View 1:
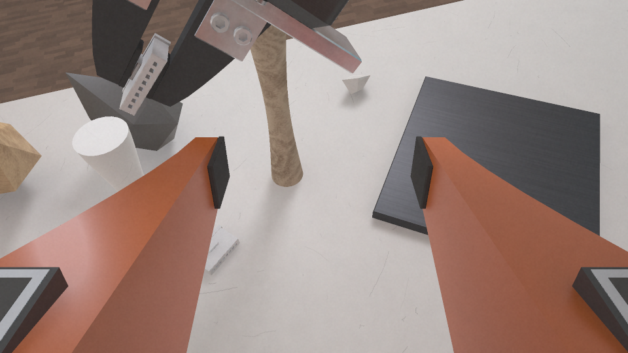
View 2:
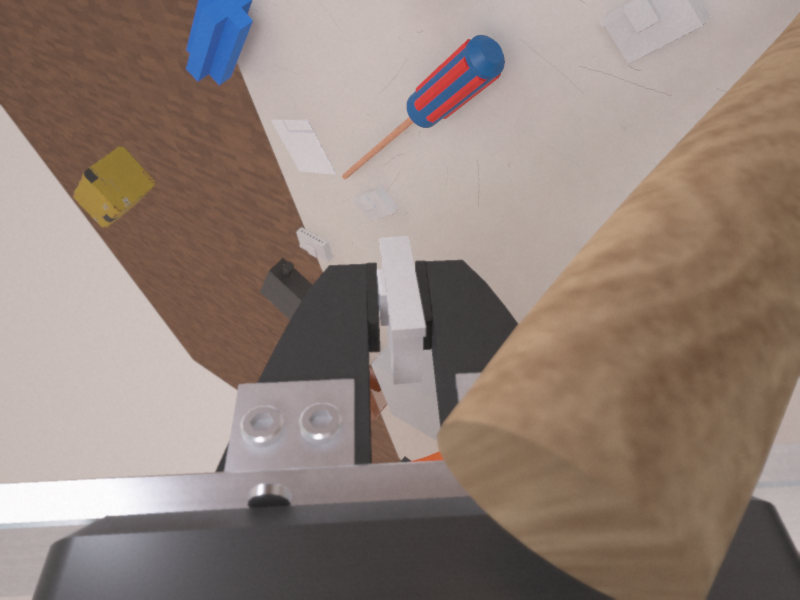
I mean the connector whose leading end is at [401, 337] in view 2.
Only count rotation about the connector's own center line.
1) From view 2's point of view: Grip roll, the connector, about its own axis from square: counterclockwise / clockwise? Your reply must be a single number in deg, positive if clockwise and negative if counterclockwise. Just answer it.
-3
